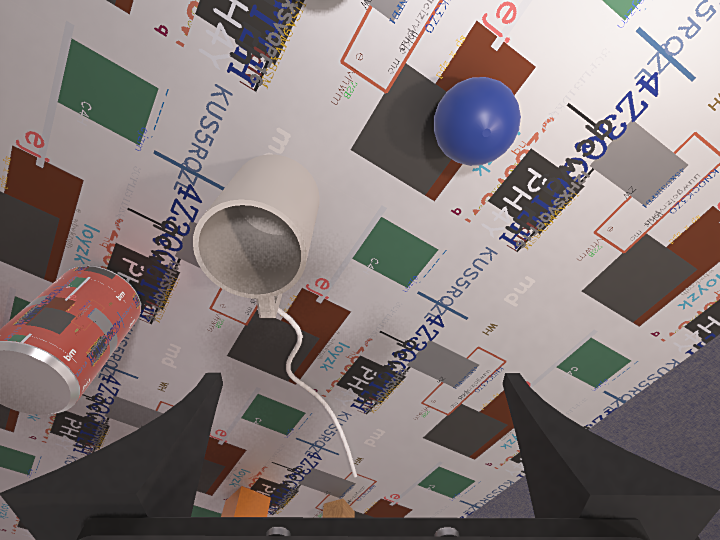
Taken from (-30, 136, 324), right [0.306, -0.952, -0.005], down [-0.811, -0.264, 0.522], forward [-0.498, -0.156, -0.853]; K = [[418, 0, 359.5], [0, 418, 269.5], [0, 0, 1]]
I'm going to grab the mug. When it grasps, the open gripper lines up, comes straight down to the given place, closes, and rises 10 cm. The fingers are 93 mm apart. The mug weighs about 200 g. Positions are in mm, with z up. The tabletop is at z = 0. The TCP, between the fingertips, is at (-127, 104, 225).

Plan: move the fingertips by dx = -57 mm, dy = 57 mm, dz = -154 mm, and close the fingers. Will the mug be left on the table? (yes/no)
no
